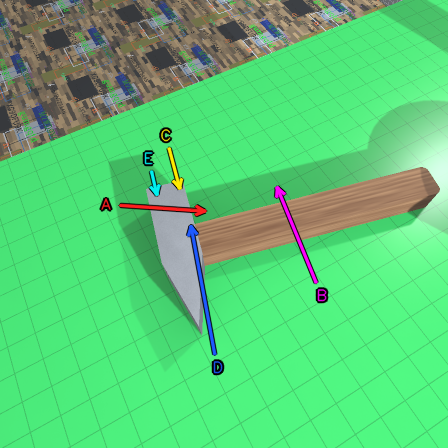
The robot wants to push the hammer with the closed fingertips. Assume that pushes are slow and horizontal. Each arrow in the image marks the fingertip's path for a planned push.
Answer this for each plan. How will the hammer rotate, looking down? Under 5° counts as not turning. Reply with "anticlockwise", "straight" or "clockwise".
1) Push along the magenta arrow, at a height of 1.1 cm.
anticlockwise
